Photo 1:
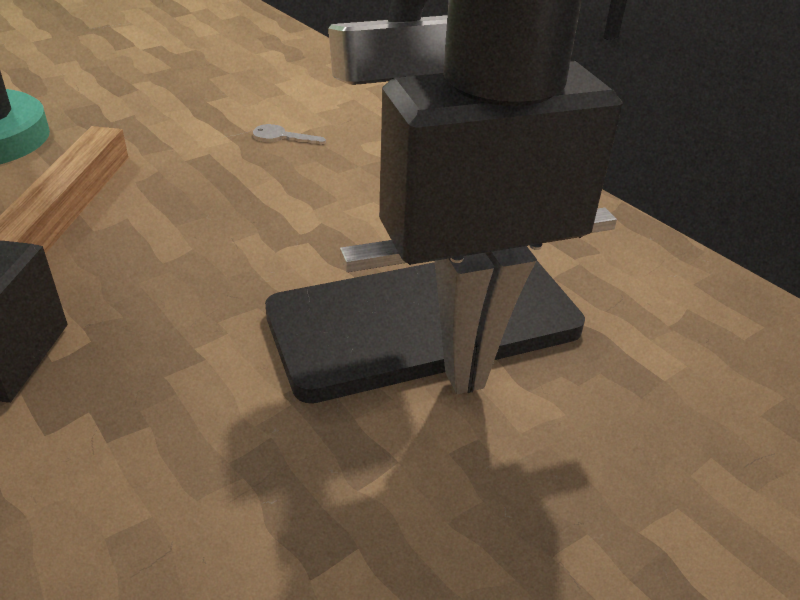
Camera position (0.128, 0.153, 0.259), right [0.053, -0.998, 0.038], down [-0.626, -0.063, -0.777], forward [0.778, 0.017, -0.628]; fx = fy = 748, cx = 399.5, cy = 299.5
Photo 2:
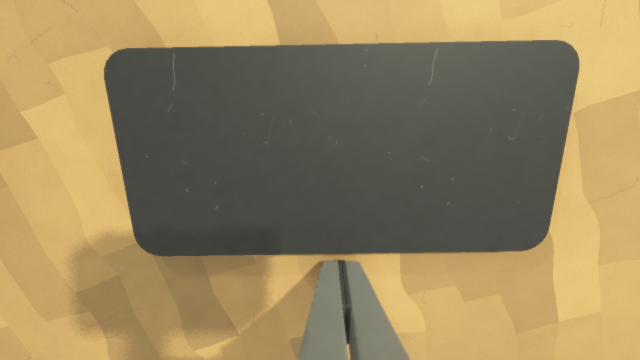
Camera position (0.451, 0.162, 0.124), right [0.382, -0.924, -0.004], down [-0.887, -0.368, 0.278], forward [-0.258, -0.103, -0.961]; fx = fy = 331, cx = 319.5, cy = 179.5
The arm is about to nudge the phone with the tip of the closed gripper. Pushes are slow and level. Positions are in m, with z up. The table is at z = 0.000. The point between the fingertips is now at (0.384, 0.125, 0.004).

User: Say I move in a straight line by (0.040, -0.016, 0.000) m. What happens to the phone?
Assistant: It slides, and turns counterclockwise by about 20° (seen from above).

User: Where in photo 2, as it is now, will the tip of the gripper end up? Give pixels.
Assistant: (420, 205)
